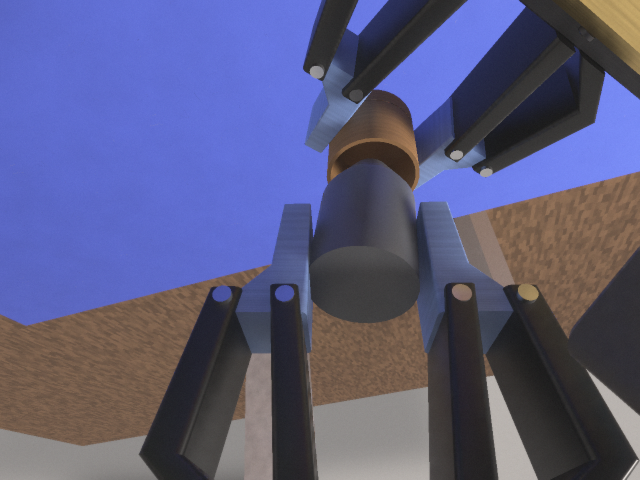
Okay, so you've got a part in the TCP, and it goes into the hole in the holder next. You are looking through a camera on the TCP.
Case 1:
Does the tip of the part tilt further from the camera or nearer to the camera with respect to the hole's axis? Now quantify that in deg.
Further, 6 degrees
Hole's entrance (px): (372, 177)
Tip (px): (369, 175)
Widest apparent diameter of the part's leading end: 39 px
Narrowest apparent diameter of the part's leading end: 33 px
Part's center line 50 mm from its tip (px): (362, 275)
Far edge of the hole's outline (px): (373, 207)
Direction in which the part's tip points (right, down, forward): [0.13, -0.68, 0.72]
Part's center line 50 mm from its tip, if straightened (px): (373, 287)
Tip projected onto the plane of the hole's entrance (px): (369, 169)
